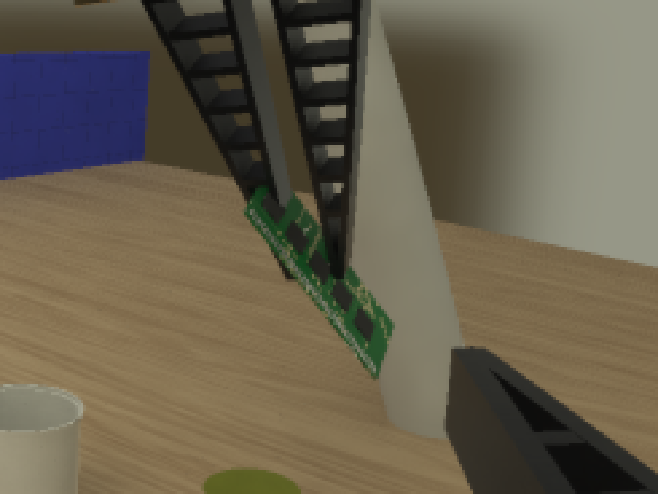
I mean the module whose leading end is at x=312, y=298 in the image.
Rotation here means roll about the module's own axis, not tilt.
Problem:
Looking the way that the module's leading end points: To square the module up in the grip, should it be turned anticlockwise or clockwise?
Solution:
anticlockwise
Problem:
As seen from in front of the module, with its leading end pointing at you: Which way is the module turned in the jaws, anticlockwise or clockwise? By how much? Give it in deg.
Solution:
26 deg anticlockwise
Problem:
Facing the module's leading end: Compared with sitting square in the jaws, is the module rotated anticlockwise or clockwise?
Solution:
anticlockwise
